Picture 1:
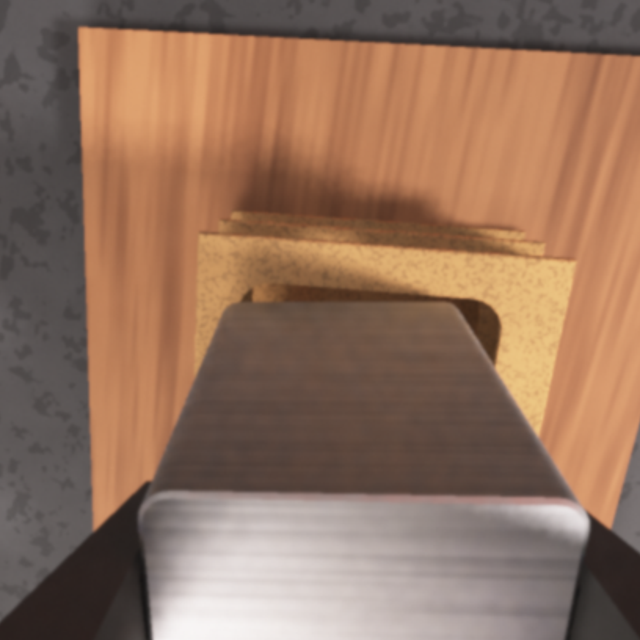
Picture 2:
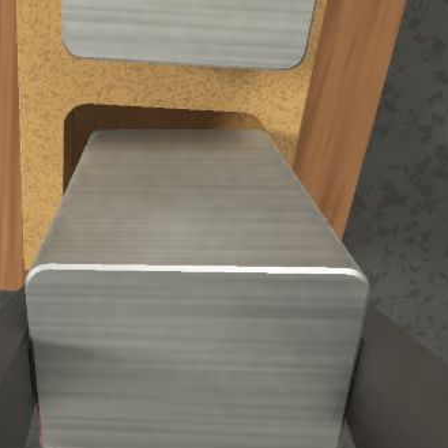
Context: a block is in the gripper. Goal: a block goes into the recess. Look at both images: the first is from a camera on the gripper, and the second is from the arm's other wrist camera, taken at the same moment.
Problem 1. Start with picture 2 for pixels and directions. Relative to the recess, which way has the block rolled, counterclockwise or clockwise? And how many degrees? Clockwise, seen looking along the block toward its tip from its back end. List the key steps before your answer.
Across its tip, its midline runs from (92, 194) to (263, 195)
Matched to the recess, that would run from (92, 188) to (262, 201)
So it's rolled about 4° counterclockwise
So: 4 deg counterclockwise
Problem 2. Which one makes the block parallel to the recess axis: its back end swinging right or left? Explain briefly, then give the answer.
Tip at (176, 195)
50 mm back along its center line: (182, 269)
If it were straight, that would be at (190, 279)
The difference has a component of 7.1 px left
At about 4.43 px/mm, that's 7.1 / 4.43 = 1.6 mm
Its back end leans asin(1.6 / 50) = 2° that way, so its tip points right
So: Right
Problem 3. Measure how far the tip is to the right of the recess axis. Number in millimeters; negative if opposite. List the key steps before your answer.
Tip at (176, 195), recess at (159, 184)
Gap along the axis ≈ 3.7 mm
Pushed straight in, it lands at (176, 190)
Its miss has a component of 15.6 px right
Scale that way ≈ 3.26 px/mm
Offset = 15.6 / 3.26 = 4.8 mm
So: 4.8
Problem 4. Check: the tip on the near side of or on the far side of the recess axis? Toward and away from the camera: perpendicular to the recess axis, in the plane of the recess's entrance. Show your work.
Picture 2: tip at (176, 195), recess at (159, 184)
Picture 1: tip at (337, 387), recess at (359, 391)
Let g be the gap along the axis, d the offset away from picture 2's camera, and s the offset to the right in picture 2
s ≈ 4.8 mm
In picture 2 it looks 3.7 mm out along the axis: 0.37 g + 0.93 d - 0.03 s = 3.7
In picture 1 it looks -1.2 mm out along the axis: 0.3 g - 0.95 d + 0.07 s = -1.2
Solving: g = 3.5 mm, d = 2.7 mm
So: Far side
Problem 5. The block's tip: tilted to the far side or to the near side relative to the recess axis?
Far side
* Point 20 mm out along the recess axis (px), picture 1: (360, 420)
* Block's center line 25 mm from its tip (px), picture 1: (340, 431)
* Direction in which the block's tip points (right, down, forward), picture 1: [0.07, -0.44, 0.90]
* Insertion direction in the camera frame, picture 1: [0.11, -0.39, 0.92]
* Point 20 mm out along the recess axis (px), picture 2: (162, 211)
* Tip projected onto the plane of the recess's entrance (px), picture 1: (337, 382)
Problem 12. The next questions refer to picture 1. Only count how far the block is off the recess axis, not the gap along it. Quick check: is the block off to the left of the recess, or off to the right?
It's off to the left.
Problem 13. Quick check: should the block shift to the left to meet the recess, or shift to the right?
It should shift to the right.
